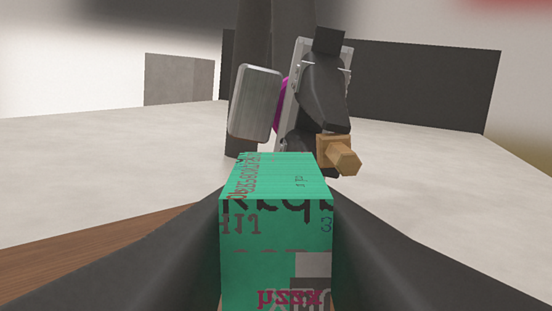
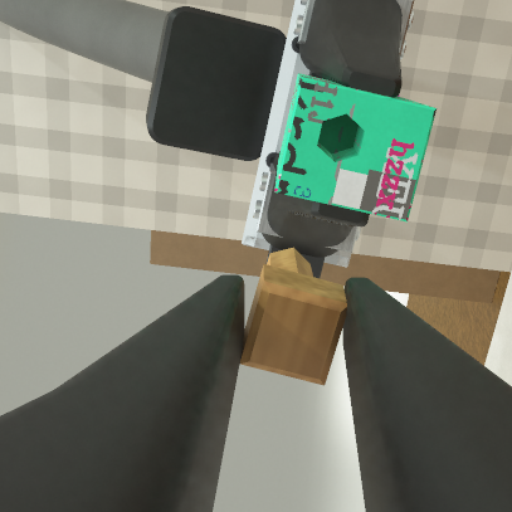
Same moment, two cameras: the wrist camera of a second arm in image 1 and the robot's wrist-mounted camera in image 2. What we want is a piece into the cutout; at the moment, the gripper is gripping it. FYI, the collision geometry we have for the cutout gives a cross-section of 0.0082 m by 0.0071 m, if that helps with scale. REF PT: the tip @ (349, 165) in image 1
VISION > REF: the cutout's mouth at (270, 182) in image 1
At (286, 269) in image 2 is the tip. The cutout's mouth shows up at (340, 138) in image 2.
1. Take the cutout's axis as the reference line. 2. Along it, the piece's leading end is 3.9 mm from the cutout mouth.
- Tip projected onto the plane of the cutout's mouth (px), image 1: (351, 168)
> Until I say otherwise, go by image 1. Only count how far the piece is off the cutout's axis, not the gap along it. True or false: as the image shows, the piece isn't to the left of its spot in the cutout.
True
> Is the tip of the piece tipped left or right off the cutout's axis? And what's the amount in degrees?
Right, 2 degrees
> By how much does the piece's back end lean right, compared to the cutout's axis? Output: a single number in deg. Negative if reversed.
-2
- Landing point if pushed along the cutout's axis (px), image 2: (286, 263)
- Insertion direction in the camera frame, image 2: [-0.03, -0.19, 0.98]
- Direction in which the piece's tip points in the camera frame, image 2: [-0.06, -0.18, 0.98]
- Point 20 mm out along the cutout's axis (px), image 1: (271, 165)
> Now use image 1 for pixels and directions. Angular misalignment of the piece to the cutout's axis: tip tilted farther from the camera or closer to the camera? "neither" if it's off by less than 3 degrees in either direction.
neither
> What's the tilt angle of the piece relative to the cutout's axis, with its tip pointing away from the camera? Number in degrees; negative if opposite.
-1
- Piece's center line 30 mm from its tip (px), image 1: (332, 148)
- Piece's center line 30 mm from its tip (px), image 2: (293, 327)
